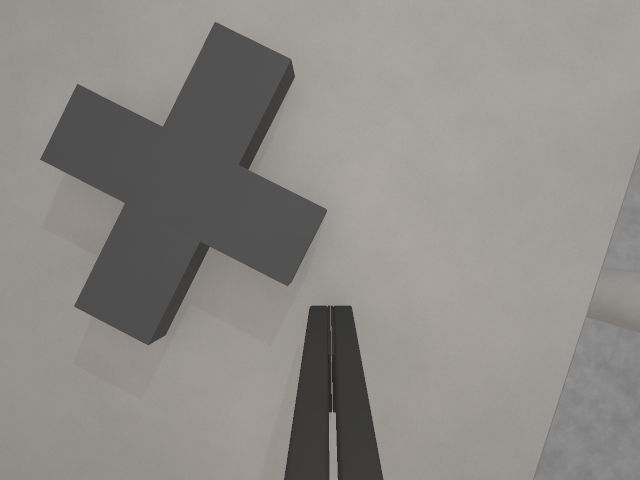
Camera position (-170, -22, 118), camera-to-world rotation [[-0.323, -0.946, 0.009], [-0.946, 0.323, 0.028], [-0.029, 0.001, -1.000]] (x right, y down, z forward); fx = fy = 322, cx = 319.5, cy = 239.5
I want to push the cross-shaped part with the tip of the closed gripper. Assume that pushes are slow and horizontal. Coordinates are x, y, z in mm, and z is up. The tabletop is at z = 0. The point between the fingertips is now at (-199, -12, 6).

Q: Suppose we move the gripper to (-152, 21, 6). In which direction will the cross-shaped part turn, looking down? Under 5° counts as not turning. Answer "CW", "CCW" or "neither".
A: neither

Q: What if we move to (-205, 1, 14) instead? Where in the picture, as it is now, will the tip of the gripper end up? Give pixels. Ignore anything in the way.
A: (297, 364)
